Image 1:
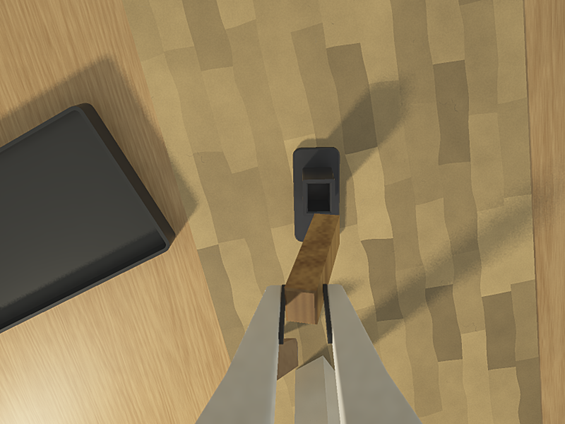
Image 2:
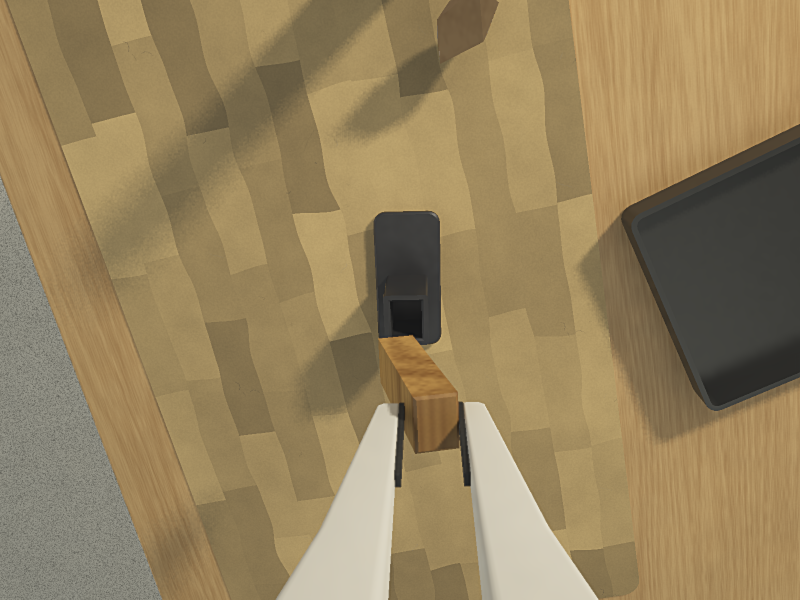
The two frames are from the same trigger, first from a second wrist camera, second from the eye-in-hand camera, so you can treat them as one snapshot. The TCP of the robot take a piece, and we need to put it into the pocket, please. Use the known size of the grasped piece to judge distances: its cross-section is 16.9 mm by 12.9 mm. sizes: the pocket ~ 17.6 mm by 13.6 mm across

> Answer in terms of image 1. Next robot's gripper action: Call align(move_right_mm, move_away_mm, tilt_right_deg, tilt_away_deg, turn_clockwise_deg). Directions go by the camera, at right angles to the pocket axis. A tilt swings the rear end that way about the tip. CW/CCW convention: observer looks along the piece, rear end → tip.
align(-2.4, -2.4, 14, -6, 0)

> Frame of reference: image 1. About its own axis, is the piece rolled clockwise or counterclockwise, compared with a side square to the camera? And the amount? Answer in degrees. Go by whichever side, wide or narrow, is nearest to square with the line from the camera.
counterclockwise, 17 degrees

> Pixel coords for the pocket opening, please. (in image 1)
(318, 198)

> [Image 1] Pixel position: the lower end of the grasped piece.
(327, 228)

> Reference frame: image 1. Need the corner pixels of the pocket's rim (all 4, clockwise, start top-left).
(307, 184), (330, 183), (330, 211), (307, 212)

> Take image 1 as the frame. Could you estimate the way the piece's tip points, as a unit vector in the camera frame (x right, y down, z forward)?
[0.24, -0.45, 0.86]

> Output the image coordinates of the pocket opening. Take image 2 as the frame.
(406, 320)

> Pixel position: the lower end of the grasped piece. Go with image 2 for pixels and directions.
(396, 358)

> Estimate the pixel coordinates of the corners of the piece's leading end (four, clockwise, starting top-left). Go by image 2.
(380, 340), (410, 337), (411, 376), (382, 379)

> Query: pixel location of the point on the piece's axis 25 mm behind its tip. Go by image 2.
(409, 379)

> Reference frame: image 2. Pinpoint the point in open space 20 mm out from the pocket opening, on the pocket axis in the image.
(405, 339)

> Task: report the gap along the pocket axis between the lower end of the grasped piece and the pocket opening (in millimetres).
42.8 mm

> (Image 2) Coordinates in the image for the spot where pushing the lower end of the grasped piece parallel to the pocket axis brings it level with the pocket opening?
(399, 316)

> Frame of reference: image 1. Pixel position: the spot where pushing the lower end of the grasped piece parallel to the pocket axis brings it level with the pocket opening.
(323, 201)

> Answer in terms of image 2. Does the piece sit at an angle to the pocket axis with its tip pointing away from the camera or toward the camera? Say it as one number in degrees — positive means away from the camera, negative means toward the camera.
9

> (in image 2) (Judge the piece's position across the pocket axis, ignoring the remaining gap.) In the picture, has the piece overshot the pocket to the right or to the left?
It has overshot to the left.

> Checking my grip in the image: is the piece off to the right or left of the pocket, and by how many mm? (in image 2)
Left, 2.9 mm
